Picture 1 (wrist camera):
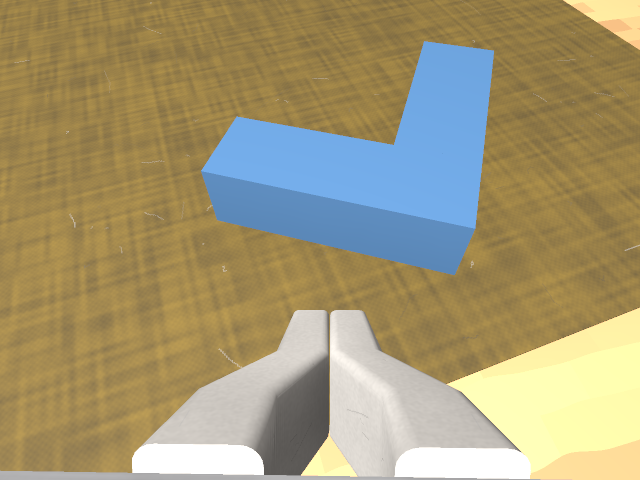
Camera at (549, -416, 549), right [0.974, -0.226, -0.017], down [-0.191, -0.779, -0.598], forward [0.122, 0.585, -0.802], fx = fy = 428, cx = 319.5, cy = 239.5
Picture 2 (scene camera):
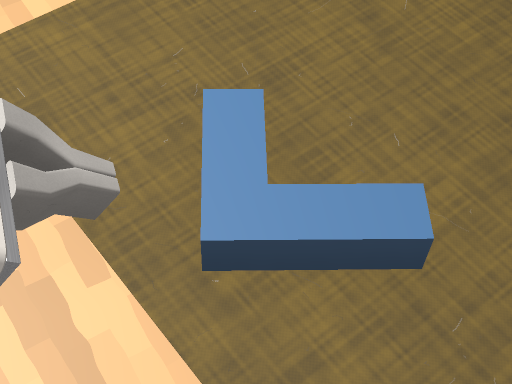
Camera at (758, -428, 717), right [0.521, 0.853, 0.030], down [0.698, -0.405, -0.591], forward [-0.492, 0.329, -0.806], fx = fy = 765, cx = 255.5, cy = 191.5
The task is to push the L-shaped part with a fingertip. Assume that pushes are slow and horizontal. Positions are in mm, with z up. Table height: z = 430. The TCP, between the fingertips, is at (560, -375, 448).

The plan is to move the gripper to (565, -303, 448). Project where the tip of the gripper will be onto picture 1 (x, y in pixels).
(294, 152)

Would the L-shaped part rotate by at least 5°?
Yes.
